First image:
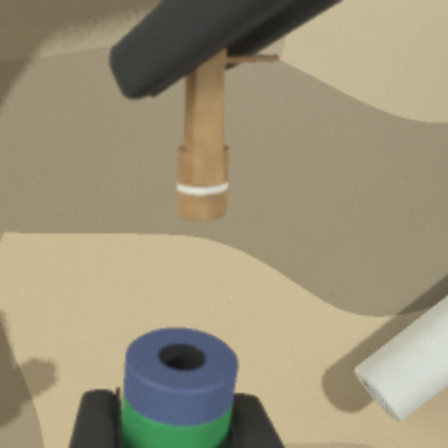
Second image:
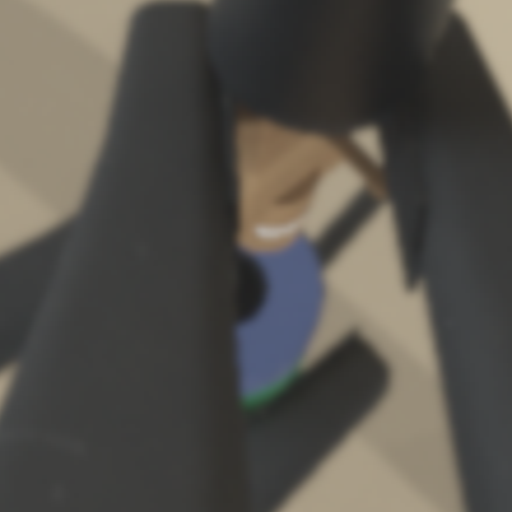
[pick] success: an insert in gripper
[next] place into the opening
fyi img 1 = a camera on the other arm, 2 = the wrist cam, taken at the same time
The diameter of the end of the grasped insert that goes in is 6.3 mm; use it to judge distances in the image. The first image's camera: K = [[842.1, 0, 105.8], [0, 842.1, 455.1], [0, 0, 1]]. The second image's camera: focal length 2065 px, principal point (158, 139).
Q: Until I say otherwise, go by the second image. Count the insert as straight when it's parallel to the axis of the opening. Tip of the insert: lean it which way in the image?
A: Right
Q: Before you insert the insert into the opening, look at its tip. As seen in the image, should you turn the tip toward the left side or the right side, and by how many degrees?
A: The right side, 4.3 degrees
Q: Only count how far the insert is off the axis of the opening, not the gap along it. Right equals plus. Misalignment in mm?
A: 1.6 mm
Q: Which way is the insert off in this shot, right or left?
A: It's off to the right.
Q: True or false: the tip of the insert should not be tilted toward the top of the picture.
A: False
